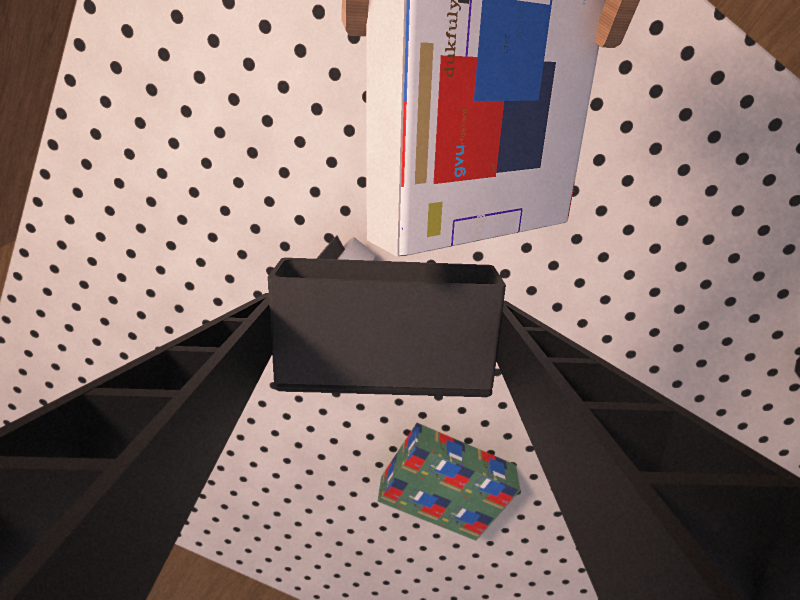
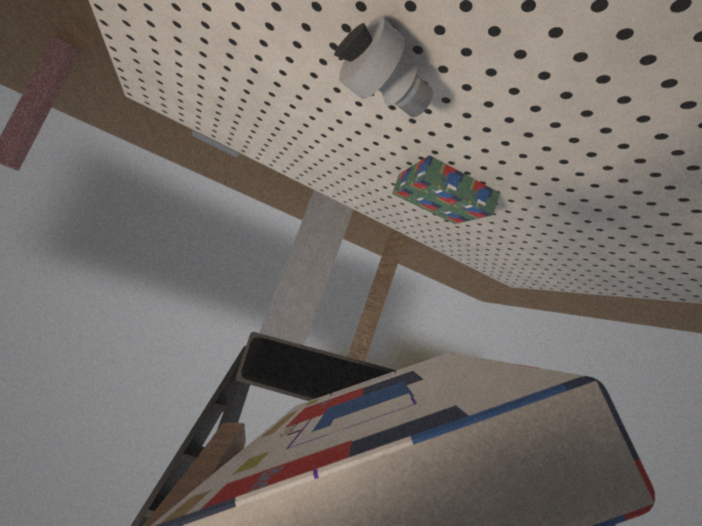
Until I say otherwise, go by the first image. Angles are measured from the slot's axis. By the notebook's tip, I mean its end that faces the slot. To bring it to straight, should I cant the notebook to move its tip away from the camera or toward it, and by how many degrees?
Tip toward the camera, 4.1°
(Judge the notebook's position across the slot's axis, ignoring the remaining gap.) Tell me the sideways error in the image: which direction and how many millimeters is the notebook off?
Right, 26 mm
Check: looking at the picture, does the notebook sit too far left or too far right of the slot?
Too far right
